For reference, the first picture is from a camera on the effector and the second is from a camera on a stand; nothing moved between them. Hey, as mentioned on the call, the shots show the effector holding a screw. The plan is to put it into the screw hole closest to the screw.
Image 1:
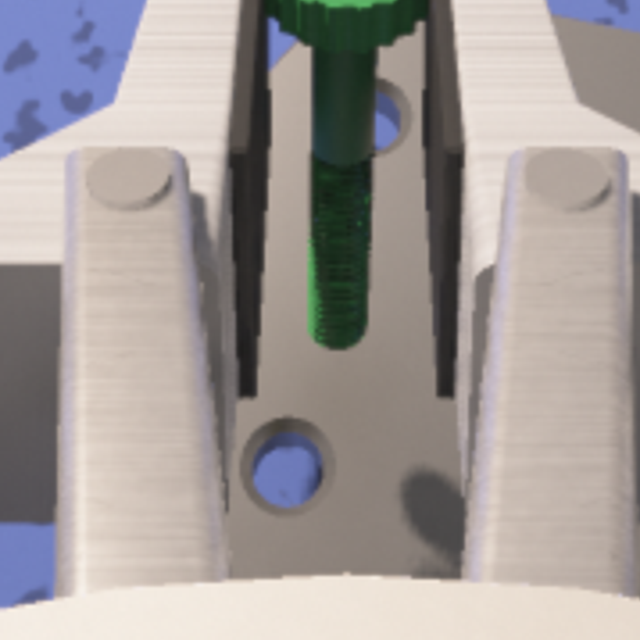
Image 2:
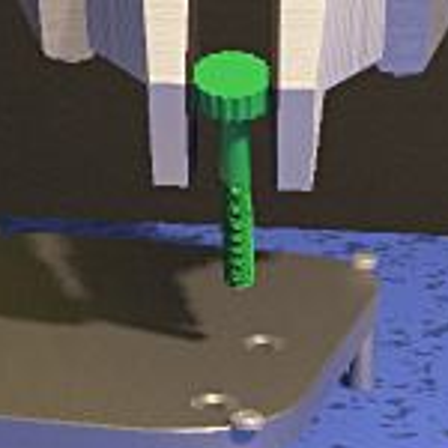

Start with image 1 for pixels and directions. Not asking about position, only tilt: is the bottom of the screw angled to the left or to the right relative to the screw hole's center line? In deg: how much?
1° left
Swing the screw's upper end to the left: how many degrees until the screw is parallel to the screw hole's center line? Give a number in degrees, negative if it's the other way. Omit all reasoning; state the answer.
1
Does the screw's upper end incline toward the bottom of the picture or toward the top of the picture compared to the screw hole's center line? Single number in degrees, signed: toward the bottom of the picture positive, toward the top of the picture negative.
-24
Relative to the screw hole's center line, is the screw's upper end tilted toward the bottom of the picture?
No
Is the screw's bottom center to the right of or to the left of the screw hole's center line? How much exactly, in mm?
4.1 mm right
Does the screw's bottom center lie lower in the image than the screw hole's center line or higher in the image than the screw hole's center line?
Higher
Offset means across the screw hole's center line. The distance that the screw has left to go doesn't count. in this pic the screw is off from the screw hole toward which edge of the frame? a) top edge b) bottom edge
a
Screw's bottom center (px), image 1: (337, 327)
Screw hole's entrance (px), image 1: (287, 466)
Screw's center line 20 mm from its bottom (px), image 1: (342, 148)
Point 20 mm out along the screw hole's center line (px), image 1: (283, 405)
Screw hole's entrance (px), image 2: (265, 343)
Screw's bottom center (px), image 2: (239, 279)
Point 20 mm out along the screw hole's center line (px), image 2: (264, 225)
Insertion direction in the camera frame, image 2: [-0.05, 0.89, 0.45]
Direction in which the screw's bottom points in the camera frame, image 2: [-0.07, 0.63, 0.77]
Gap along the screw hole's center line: 13.0 mm
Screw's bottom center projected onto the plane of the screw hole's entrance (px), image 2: (239, 356)
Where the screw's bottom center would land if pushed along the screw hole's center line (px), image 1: (336, 371)
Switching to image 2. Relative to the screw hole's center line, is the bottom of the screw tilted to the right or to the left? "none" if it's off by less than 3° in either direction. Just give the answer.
none
